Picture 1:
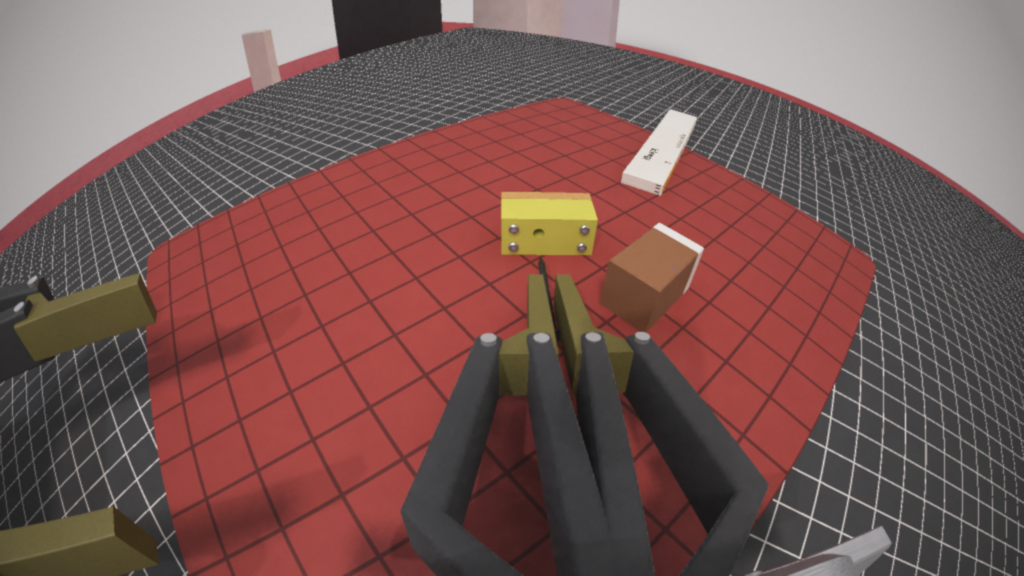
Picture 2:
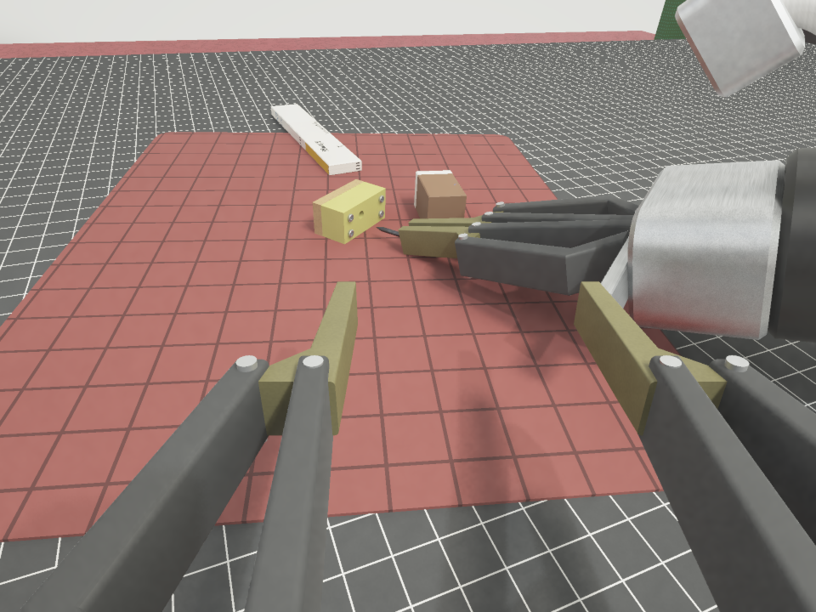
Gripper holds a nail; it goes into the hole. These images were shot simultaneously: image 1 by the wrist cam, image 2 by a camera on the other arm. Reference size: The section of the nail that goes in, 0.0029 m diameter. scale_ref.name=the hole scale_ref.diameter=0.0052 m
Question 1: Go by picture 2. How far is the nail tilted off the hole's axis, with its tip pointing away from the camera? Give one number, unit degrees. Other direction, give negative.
-2
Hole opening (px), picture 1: [538, 233]
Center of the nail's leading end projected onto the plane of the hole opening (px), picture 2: [361, 222]
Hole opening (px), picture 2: [361, 214]
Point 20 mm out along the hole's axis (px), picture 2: [388, 224]
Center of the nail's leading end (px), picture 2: [376, 227]
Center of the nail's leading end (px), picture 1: [540, 257]

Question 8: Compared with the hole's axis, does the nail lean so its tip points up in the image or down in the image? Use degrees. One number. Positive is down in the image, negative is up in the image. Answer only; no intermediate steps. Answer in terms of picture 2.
1

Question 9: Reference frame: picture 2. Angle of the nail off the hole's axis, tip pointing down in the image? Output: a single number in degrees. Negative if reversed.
1
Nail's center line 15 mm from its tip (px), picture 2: [397, 233]

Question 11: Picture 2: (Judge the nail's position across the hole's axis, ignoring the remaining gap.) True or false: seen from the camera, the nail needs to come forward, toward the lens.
True

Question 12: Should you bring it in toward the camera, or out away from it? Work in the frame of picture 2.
In toward the camera
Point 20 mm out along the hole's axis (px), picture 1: [542, 261]
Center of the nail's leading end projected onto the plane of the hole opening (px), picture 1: [538, 241]

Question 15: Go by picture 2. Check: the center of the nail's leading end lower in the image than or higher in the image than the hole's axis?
Lower

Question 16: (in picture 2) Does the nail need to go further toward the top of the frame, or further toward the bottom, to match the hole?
Further toward the top
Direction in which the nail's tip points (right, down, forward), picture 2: [-0.87, -0.32, 0.37]
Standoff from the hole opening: 10.8 mm
